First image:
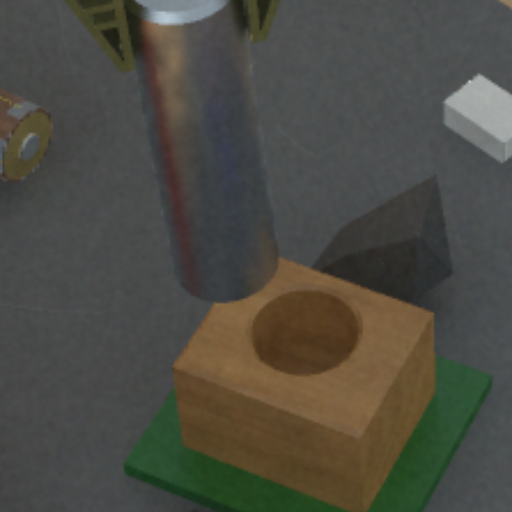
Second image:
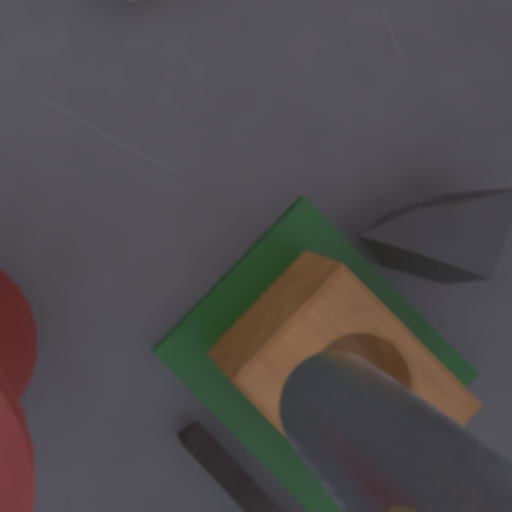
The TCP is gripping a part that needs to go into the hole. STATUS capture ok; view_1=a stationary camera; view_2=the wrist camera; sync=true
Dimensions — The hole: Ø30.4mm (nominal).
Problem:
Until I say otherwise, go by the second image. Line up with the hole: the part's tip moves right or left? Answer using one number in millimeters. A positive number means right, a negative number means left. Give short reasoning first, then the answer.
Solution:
Leading end at [333, 406], hole at [362, 386]
Gap along the axis ≈ 32.4 mm
Pushed straight in, it lands at [297, 375]
Its miss has a component of 65.4 px left
Scale that way ≈ 3.39 px/mm
Offset = 65.4 / 3.39 = 19.3 mm
Final answer: 19.3

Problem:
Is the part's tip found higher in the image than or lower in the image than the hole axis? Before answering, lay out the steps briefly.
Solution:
Leading end at [333, 406], hole at [362, 386]
Gap along the axis ≈ 32.4 mm
Pushed straight in, it lands at [297, 375]
Its miss has a component of 12.0 px up in the image
Scale that way ≈ 3.52 px/mm
Offset = 12.0 / 3.52 = 3.4 mm
Final answer: Higher

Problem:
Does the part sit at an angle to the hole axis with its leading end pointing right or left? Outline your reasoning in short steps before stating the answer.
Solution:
Leading end at [333, 406]
50 mm back along its center line: [407, 476]
If it were straight, that would be at [416, 477]
The difference has a component of 8.9 px left
At about 4.97 px/mm, that's 8.9 / 4.97 = 1.8 mm
Its rear end leans asin(1.8 / 50) = 2° that way, so its leading end points right
Final answer: Right

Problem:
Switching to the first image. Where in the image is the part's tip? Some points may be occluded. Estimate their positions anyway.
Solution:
[227, 265]

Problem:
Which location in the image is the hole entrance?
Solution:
[304, 329]

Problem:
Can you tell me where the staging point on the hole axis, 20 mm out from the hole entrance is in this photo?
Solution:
[301, 283]

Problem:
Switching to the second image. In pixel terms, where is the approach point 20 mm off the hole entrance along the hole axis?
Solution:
[389, 405]

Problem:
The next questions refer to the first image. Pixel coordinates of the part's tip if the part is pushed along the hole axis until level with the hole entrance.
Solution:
[235, 339]
